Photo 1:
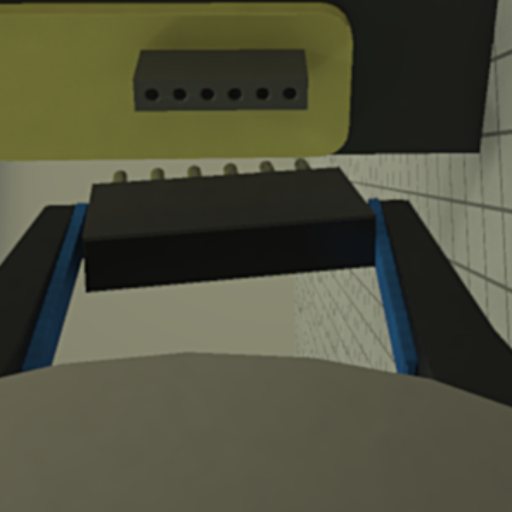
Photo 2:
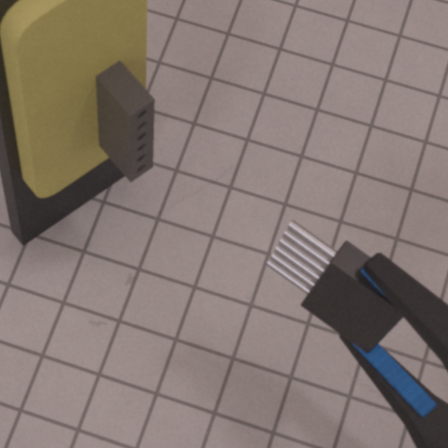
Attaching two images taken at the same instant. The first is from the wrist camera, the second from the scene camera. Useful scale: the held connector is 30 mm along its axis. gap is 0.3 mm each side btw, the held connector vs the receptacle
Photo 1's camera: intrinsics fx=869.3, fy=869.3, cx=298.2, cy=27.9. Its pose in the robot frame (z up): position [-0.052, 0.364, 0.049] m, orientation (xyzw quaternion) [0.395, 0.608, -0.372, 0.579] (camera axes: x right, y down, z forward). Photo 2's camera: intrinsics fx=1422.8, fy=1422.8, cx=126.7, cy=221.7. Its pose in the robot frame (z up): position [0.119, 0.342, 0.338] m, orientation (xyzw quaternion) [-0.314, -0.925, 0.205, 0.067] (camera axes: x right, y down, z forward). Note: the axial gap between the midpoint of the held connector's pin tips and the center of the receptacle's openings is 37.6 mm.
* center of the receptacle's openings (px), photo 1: (221, 94)
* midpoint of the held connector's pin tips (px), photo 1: (212, 170)
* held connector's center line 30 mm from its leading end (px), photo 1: (234, 253)
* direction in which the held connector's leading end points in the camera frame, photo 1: [-0.18, -0.14, 0.98]
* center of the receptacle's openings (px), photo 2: (142, 142)
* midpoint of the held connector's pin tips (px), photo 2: (278, 243)
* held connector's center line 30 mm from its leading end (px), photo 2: (393, 324)
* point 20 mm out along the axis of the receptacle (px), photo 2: (197, 206)
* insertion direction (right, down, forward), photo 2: [-0.61, -0.72, 0.34]
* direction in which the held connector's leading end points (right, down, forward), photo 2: [-0.80, -0.58, 0.14]
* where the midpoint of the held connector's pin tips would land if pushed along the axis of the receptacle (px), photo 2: (171, 122)
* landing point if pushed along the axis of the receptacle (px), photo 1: (220, 53)
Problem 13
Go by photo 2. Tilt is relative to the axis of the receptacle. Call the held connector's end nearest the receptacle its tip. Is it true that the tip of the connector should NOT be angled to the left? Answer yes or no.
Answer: yes
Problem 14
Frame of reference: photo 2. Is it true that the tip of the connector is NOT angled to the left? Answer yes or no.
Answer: no
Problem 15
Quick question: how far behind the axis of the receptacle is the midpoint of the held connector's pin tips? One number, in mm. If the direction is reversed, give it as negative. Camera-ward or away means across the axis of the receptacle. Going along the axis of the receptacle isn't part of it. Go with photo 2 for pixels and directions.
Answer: 2.8
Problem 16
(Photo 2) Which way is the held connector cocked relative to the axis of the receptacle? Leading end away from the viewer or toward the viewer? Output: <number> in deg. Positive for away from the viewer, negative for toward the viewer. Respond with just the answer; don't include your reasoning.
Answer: -12
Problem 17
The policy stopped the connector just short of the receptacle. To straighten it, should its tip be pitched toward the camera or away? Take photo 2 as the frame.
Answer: Its tip should be pitched away from the camera.
